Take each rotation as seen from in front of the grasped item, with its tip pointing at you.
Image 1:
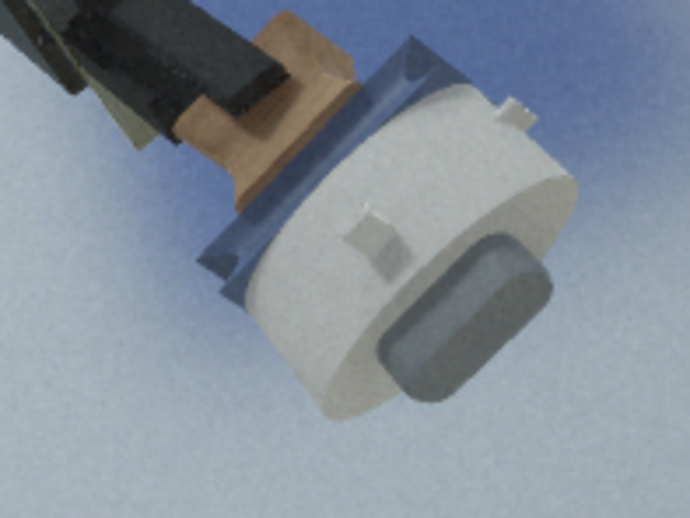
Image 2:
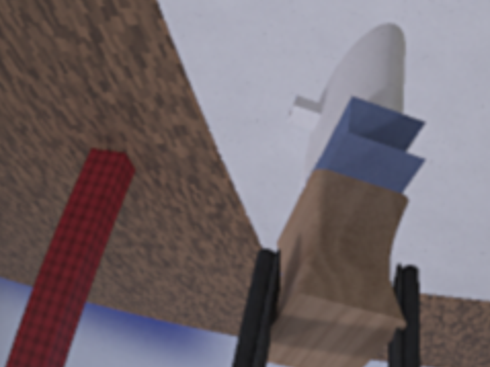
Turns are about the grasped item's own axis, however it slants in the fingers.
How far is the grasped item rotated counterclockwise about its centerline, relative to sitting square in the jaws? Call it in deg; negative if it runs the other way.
16
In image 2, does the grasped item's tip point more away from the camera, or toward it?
Away
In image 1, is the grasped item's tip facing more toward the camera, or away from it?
Toward
